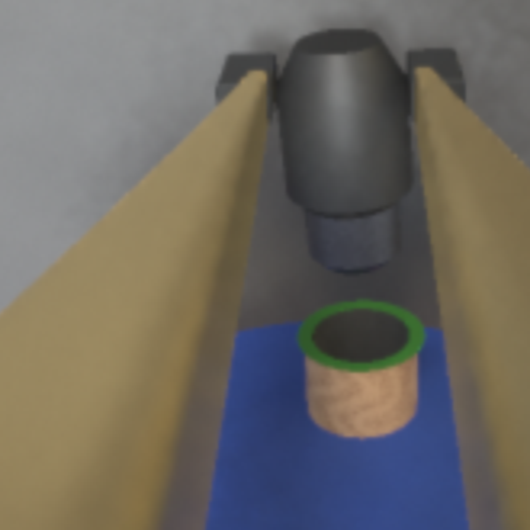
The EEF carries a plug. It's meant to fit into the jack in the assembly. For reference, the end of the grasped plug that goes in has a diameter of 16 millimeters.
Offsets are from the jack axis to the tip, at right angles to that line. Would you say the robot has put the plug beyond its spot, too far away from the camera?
Yes
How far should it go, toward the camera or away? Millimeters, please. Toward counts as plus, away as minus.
+7 mm
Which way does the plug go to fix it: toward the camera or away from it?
Toward the camera, 7 mm.
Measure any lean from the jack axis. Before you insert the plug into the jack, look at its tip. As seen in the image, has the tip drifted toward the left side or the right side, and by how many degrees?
The right side, 3 degrees
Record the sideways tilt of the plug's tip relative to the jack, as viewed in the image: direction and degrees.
Right, 3°
